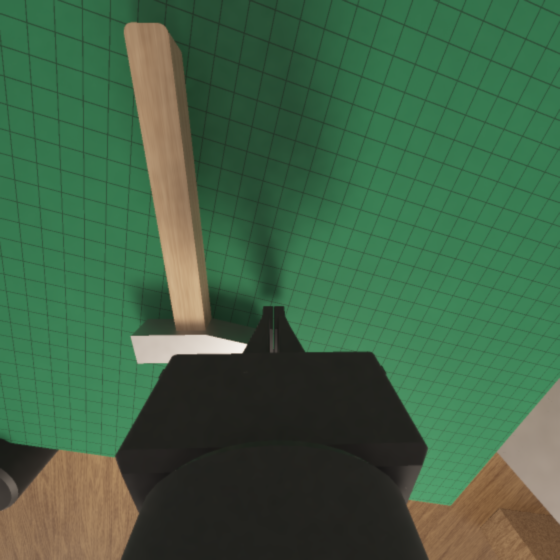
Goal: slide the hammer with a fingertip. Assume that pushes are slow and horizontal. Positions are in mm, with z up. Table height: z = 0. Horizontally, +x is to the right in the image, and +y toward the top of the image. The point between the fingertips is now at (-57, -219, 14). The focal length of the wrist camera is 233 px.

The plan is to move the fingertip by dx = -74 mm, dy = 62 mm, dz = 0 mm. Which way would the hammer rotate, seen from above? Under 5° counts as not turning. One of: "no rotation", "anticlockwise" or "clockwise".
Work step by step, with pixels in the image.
The push goes from (273, 317) to (152, 231).
In the image, it goes mostly left.
The center of mass is at (190, 327).
The push's line passes above the center of mass.
Pushing left, above the center of mass, turns it counterclockwise.
Answer: anticlockwise

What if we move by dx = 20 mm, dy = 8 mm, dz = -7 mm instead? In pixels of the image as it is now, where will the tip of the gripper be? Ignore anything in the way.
(300, 303)
